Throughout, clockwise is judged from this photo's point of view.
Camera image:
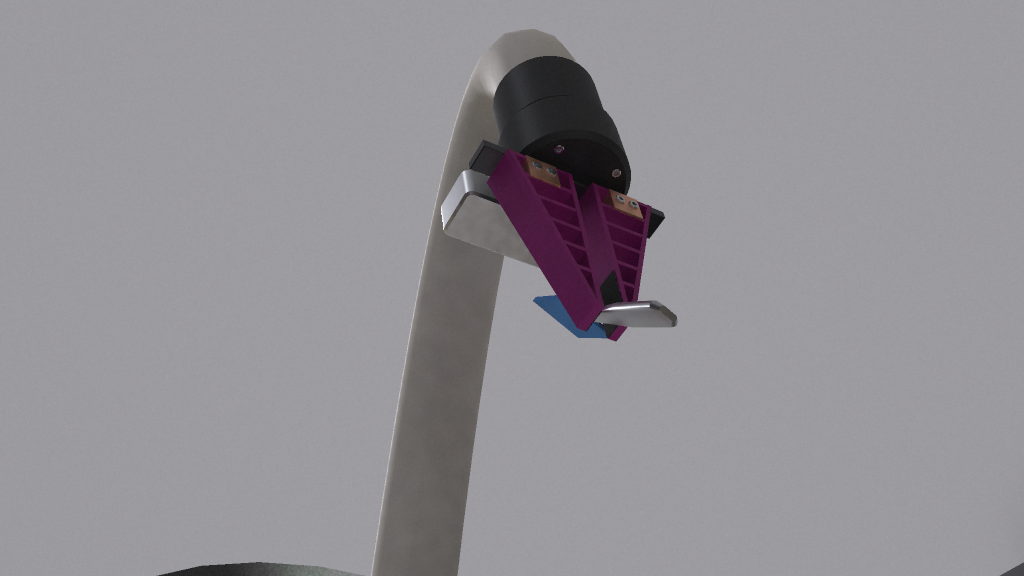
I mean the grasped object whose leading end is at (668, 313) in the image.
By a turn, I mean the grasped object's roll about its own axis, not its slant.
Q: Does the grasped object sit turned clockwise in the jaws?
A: yes
